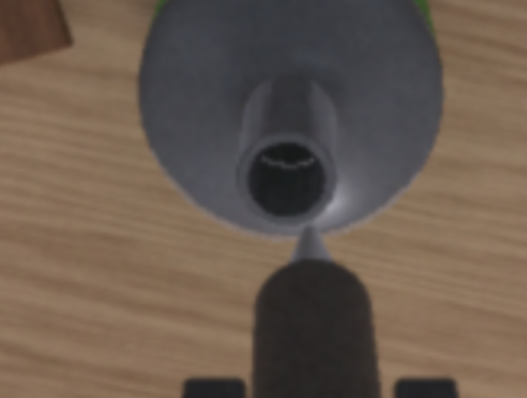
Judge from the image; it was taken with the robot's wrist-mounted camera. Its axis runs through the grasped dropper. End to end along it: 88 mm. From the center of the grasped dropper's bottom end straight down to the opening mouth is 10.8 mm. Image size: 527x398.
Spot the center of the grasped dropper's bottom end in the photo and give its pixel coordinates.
(309, 232)

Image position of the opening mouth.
(286, 180)

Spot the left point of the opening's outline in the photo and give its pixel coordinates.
(247, 178)

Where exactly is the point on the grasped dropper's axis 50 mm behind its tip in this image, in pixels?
(315, 384)

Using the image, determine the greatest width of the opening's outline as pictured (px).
79 px

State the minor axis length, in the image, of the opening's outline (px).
75 px

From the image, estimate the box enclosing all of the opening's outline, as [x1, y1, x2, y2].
[247, 142, 326, 217]

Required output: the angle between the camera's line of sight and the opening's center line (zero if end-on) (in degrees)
20°

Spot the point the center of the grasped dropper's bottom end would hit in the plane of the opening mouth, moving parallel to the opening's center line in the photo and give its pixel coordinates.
(310, 206)

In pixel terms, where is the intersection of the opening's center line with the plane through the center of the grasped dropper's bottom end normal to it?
(285, 205)

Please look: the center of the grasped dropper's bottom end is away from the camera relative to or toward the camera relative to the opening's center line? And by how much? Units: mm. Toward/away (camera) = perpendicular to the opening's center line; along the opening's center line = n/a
Away, 4.1 mm

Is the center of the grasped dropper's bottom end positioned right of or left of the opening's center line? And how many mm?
Right, 3.8 mm

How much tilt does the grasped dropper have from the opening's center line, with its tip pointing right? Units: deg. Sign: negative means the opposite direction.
-1

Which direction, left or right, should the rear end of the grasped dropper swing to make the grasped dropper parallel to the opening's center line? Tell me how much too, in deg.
Left, 1°
